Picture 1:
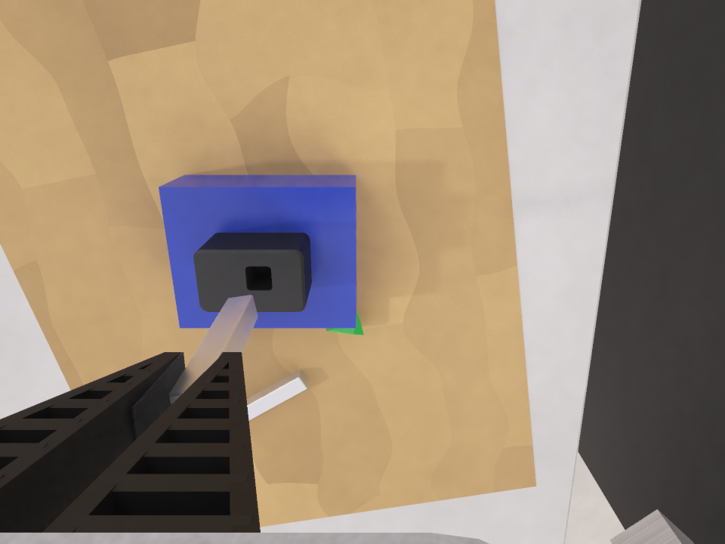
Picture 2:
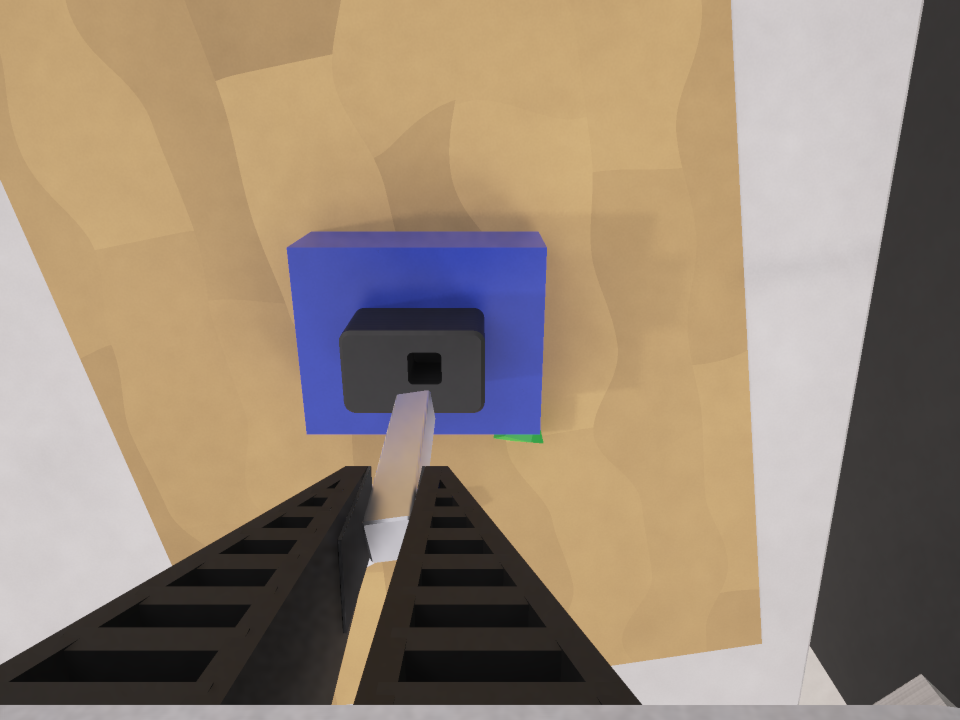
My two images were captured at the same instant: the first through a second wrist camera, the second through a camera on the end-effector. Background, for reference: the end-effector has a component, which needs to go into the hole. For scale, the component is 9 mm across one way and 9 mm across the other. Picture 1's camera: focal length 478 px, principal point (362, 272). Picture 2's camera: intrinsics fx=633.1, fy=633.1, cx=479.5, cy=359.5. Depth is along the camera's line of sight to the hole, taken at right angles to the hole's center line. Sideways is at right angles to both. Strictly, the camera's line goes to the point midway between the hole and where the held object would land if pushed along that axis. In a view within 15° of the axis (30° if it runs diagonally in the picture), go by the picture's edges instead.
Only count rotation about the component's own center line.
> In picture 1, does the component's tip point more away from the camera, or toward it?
away
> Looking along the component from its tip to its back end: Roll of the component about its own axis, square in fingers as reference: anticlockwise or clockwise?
clockwise
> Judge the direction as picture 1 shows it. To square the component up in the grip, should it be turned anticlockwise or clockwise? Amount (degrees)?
clockwise, 8°
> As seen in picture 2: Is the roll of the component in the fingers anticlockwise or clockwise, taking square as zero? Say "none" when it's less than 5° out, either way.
anticlockwise
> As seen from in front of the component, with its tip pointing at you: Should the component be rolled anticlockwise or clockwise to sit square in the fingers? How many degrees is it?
anticlockwise, 8°
